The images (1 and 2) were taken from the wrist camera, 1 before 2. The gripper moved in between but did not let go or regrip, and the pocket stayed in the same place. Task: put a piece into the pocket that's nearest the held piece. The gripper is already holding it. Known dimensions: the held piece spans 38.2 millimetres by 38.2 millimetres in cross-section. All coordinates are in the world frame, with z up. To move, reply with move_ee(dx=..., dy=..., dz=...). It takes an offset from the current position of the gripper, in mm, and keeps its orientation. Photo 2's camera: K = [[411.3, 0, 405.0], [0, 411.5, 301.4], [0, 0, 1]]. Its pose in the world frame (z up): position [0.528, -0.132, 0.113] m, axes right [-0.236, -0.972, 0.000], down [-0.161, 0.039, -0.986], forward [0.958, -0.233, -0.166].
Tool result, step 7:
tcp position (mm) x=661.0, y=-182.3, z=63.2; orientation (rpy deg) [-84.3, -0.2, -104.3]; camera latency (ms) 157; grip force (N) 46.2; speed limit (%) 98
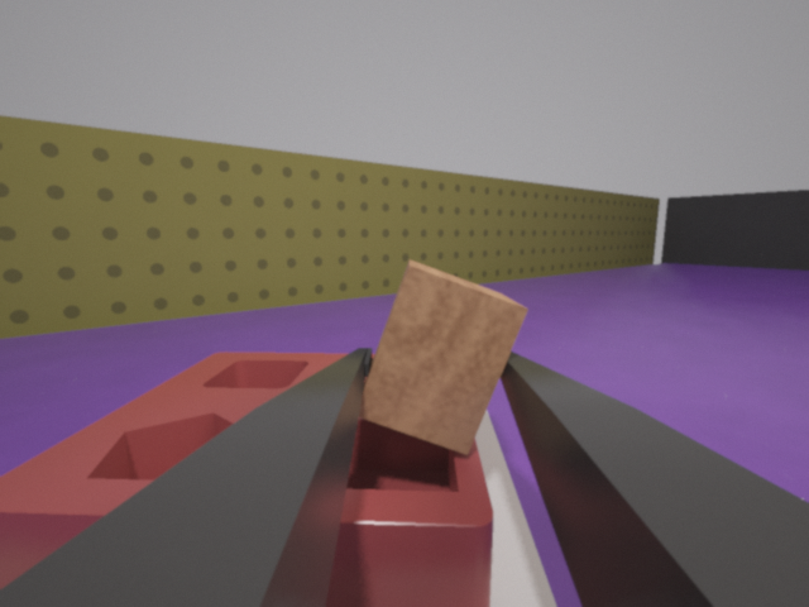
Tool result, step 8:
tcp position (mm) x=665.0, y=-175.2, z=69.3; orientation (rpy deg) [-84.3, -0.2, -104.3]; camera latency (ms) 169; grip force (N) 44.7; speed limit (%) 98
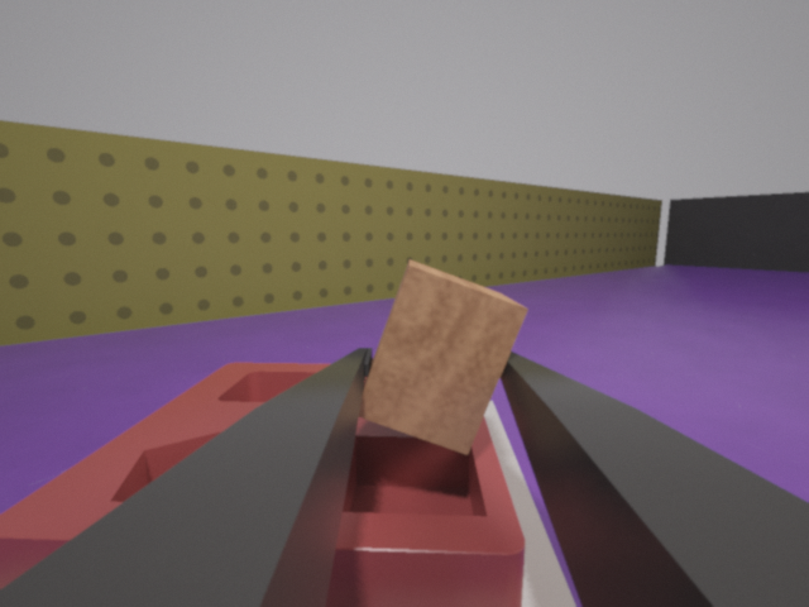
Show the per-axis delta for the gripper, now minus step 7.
x=4.0, y=7.1, z=6.1
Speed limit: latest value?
98%
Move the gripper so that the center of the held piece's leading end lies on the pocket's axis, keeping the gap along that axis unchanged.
move_ee(dx=-13.0, dy=3.5, dz=0.0)
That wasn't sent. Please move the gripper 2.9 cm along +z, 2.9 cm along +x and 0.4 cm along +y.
move_ee(dx=29.0, dy=4.0, dz=29.0)
